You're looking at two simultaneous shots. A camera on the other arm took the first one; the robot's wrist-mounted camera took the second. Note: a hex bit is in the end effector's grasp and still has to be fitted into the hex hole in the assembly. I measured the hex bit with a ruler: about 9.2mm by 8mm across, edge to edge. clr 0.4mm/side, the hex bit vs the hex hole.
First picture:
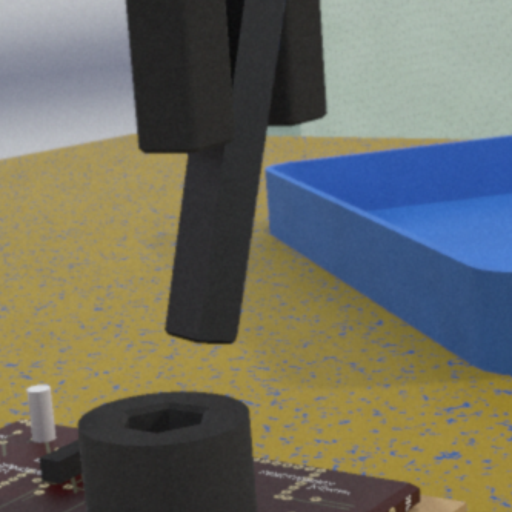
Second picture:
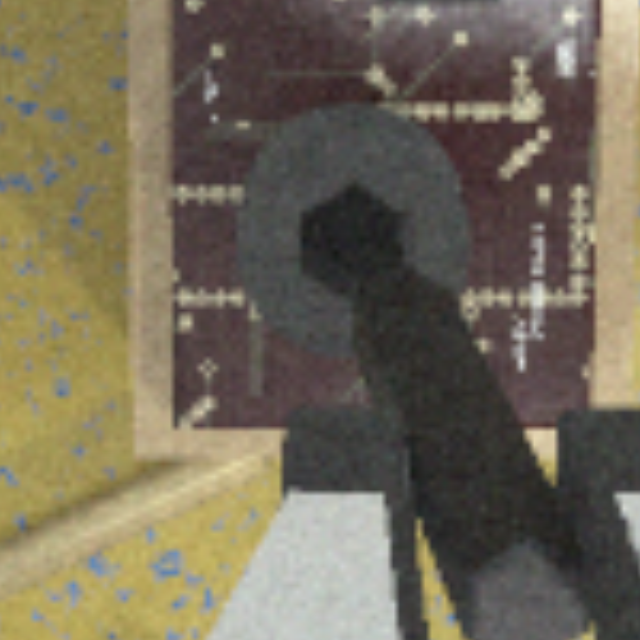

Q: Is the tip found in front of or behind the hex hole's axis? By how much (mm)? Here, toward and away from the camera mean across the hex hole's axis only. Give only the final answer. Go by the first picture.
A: 1 mm behind
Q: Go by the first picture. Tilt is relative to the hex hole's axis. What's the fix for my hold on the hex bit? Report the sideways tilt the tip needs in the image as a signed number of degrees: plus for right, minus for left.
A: 12°
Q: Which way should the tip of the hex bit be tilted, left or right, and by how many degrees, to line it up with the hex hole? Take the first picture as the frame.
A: Right, 12 degrees
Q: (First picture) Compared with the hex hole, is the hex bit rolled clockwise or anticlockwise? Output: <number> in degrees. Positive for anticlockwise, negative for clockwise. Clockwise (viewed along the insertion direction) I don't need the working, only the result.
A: 0
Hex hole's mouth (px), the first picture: (162, 416)
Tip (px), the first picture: (201, 336)
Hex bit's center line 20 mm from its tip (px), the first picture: (225, 160)
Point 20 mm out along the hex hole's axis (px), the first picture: (146, 245)
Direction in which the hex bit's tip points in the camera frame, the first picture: [-0.11, 0.97, 0.20]
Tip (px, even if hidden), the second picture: (401, 317)
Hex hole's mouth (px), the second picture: (353, 245)
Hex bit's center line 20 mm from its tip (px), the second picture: (453, 435)
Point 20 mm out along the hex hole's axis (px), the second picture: (357, 311)
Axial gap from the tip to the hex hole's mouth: 9 mm
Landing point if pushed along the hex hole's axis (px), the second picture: (397, 288)
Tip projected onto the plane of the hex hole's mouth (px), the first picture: (207, 411)
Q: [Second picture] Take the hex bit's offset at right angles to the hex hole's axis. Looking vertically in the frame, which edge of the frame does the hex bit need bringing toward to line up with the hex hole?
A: The top edge
